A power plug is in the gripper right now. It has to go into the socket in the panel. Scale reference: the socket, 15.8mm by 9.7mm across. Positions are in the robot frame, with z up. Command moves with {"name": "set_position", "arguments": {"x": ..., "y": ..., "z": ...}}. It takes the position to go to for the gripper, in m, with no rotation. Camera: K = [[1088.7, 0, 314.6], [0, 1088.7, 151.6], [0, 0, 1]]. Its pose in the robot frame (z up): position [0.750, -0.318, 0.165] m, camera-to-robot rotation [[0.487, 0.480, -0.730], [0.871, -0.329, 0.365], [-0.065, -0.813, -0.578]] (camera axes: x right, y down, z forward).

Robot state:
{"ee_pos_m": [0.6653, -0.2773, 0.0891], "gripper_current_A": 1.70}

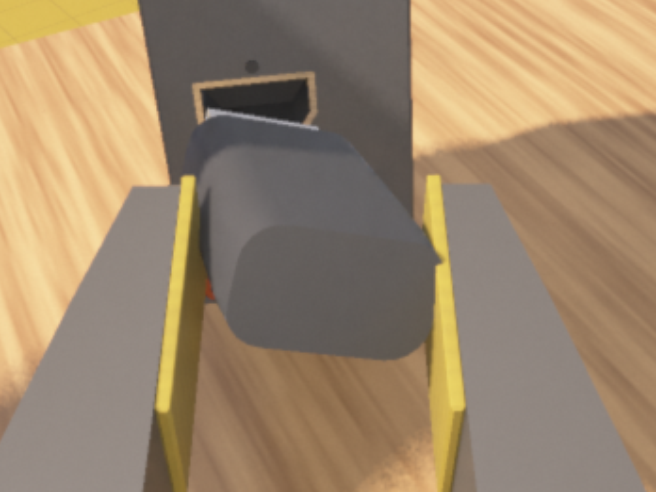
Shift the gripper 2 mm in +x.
{"name": "set_position", "arguments": {"x": 0.6673, "y": -0.2773, "z": 0.0891}}
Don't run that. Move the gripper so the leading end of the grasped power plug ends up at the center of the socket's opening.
{"name": "set_position", "arguments": {"x": 0.6514, "y": -0.2705, "z": 0.0851}}
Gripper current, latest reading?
1.70 A
